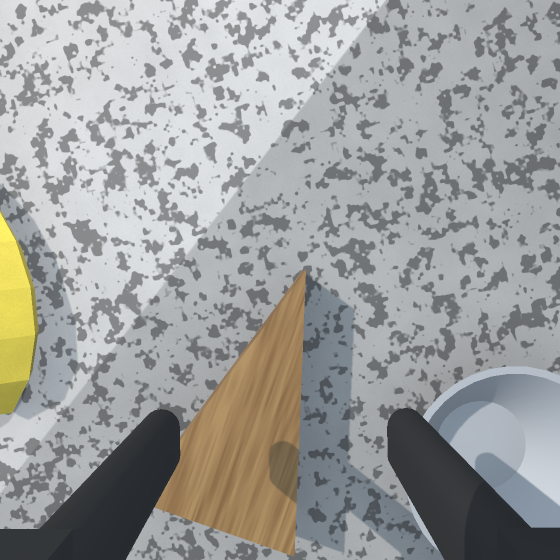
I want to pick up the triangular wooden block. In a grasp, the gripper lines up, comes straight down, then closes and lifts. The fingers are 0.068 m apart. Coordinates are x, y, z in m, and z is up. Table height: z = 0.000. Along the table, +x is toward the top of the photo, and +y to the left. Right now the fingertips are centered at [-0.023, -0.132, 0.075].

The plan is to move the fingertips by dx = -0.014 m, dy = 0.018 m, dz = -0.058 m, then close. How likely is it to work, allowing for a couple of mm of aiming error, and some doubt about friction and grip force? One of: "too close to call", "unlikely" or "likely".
likely
